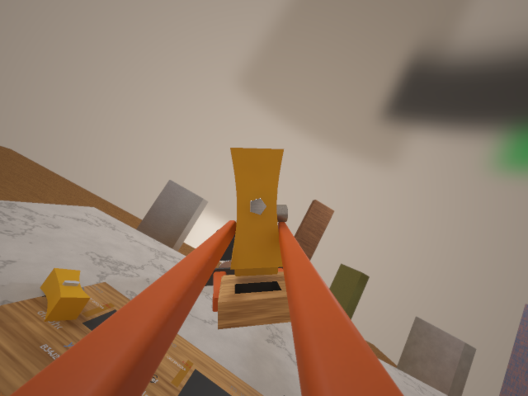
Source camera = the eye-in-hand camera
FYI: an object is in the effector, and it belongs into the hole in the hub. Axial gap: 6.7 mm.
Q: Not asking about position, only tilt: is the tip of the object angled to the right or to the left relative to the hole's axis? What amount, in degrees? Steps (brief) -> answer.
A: Tip at [255, 271]
50 mm back along its center line: [255, 193]
If it were straight, that would be at [255, 193]
The difference has a component of 0.0 px to the right
At about 1.56 px/mm, that's 0.0 / 1.56 = 0.0 mm
Its back end leans asin(0.0 / 50) = 0° that way
So: 0 deg
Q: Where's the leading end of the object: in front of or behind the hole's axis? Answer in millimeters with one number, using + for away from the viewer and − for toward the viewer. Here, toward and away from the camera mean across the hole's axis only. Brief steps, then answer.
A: Tip at [255, 271], hole at [257, 287]
Gap along the axis ≈ 6.7 mm
Pushed straight in, it lands at [255, 282]
Its miss has a component of 4.8 px away from the viewer
Scale that way ≈ 0.69 px/mm
Offset = 4.8 / 0.69 = 7.0 mm
So: 7.0
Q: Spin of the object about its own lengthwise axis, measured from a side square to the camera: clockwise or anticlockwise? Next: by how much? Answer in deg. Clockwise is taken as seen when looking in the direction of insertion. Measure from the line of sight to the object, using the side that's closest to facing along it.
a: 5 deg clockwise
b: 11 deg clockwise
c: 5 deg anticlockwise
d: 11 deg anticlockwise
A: c
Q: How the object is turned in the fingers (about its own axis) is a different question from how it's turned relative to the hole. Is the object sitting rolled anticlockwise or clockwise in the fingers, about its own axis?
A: Anticlockwise
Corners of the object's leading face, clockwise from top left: [236, 269], [273, 267], [276, 274], [235, 276]
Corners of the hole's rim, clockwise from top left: [234, 284], [276, 281], [281, 290], [234, 293]
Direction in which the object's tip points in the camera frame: [0.00, 1.00, -0.01]
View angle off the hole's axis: 66 deg
